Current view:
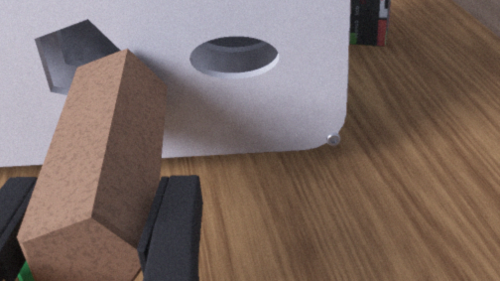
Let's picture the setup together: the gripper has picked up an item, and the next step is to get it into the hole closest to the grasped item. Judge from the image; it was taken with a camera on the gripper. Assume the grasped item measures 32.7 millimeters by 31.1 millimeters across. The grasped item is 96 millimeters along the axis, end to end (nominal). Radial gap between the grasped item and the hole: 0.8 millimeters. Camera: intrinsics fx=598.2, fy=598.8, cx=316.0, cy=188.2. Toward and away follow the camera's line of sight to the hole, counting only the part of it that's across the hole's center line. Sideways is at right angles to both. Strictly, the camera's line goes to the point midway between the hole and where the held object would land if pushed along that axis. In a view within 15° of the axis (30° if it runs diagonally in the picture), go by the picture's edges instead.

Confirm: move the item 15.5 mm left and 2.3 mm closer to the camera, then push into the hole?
Not yet. Tilt the item's back end 2.8 degrees left, pivoting on its tip. Then make that move, and guide it straight in.
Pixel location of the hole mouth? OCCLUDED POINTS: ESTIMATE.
(83, 64)
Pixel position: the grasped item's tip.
(121, 87)
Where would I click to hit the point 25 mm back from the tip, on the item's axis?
(114, 121)
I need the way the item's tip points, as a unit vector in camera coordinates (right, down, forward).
[-0.16, -0.60, 0.78]
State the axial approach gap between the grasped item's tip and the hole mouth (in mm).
1.1
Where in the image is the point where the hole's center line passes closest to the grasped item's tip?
(82, 65)
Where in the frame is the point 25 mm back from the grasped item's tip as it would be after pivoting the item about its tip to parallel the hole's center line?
(110, 121)
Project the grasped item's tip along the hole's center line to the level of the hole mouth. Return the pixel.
(122, 86)
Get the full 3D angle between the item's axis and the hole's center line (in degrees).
3.4
